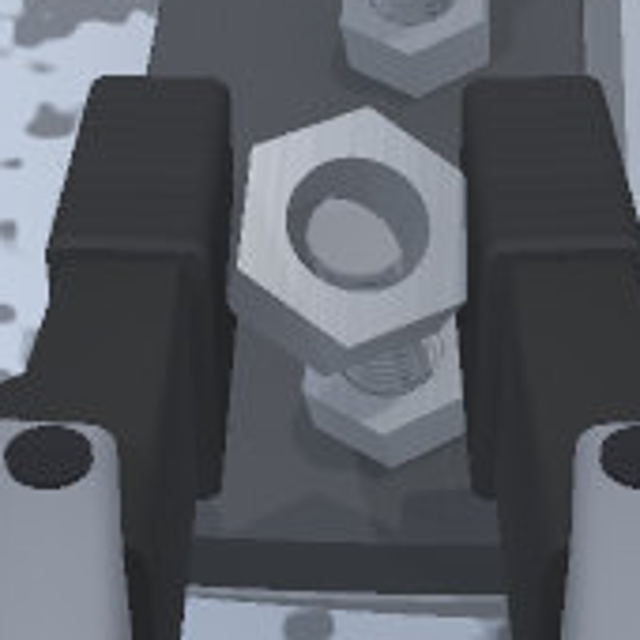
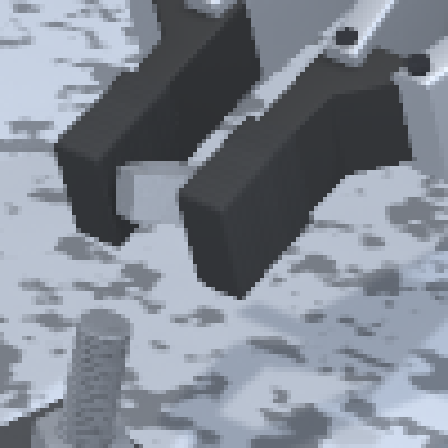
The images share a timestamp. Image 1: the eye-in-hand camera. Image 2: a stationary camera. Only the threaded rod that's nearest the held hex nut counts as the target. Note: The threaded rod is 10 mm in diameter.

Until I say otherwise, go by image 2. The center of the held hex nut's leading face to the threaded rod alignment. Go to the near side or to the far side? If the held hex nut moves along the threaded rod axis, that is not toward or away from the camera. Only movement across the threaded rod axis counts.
Near side
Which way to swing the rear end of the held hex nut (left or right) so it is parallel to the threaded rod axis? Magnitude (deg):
9° right
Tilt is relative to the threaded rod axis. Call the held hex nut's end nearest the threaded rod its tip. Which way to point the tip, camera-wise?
Away from the camera.
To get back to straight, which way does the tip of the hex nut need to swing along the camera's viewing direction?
Away from the camera
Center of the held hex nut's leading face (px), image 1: [334, 261]
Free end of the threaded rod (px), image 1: [360, 229]
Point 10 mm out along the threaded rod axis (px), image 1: [346, 166]
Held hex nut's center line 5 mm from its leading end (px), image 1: [348, 240]
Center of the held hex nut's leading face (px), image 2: [167, 217]
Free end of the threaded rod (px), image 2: [105, 323]
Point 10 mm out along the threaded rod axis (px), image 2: [114, 274]
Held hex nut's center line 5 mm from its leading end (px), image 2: [168, 188]
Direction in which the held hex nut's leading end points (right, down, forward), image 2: [-0.02, 1.00, 0.05]
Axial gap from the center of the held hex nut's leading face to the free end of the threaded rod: 17 mm
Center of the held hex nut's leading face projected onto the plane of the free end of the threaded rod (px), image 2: [152, 298]
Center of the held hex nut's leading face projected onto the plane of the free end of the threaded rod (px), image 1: [361, 363]
